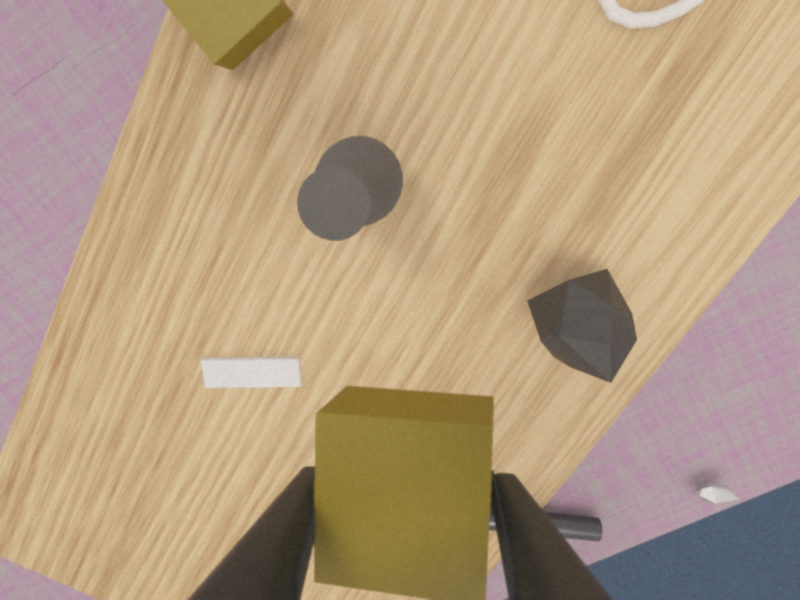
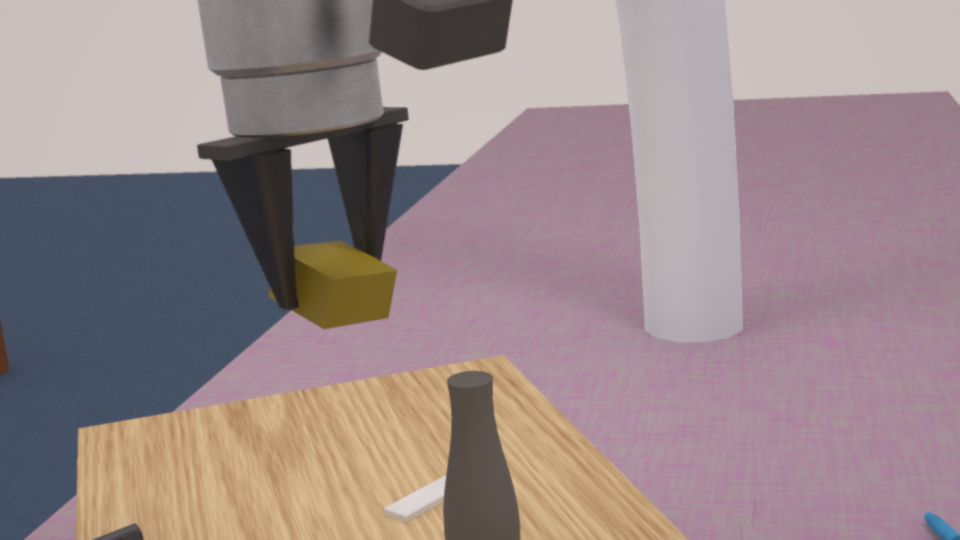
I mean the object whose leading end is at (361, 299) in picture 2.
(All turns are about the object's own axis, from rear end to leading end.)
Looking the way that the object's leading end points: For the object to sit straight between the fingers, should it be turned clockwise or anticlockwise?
clockwise
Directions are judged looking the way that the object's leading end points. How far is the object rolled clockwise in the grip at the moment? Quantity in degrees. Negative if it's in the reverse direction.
-9
